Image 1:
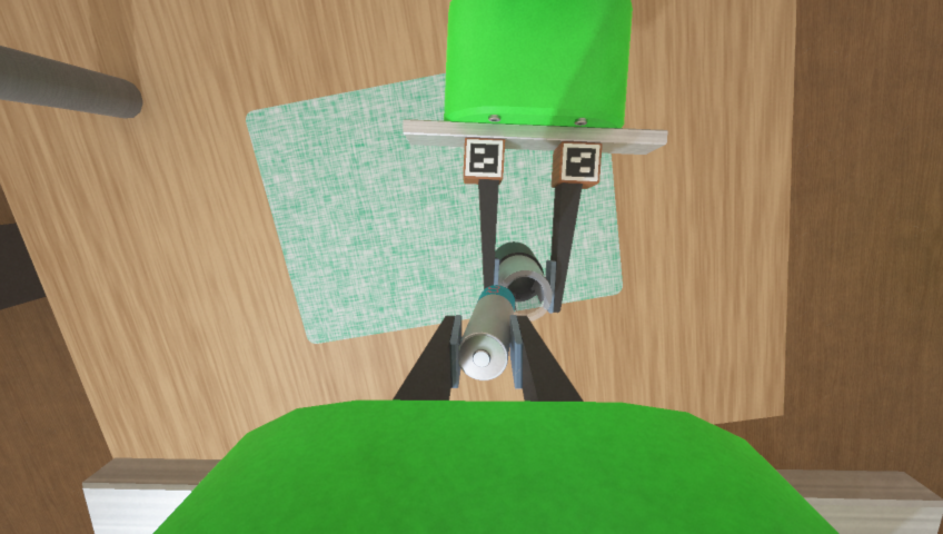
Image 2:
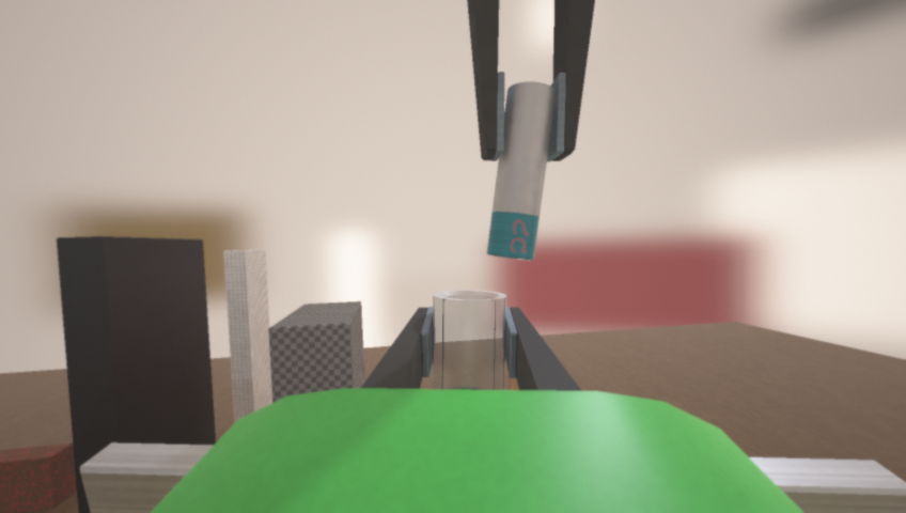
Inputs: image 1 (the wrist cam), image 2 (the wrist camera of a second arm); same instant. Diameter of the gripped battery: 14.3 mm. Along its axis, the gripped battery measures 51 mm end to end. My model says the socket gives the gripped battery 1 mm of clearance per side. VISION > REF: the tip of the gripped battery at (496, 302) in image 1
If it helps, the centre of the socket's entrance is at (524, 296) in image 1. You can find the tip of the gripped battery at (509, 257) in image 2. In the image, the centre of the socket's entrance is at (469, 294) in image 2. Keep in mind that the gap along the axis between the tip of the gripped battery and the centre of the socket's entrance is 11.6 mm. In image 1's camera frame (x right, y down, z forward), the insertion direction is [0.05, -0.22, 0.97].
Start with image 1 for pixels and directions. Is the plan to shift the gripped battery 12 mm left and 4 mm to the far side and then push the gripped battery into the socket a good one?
Not yet. That move goes the wrong way. Tilt the gripped battery's tail end 6.3 degrees right, pivoting on its tip. Move the gripped battery 12 mm right and 4 mm to the far side. Then push it straight in.
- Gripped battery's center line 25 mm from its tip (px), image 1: (490, 324)
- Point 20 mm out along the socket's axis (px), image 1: (530, 311)
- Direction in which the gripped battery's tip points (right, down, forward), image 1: [0.16, -0.23, 0.96]
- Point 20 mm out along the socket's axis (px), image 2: (470, 229)
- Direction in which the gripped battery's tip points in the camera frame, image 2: [-0.12, 0.99, 0.05]
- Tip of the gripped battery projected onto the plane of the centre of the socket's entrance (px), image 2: (509, 295)
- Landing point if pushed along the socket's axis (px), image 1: (496, 294)

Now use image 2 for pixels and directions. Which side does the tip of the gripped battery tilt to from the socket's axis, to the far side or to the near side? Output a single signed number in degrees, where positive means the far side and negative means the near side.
-1.2
